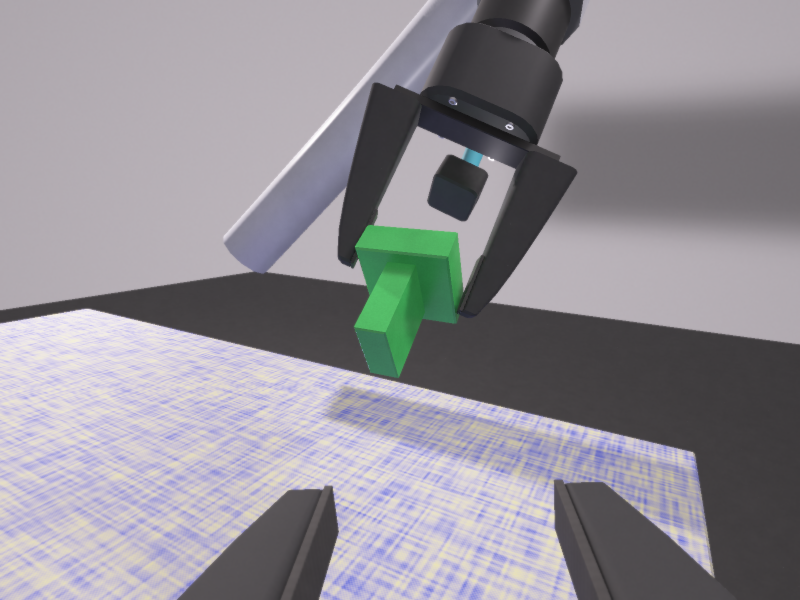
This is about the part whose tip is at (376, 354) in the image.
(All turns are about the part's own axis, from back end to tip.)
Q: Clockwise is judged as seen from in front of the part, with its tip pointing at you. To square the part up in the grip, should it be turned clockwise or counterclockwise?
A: clockwise
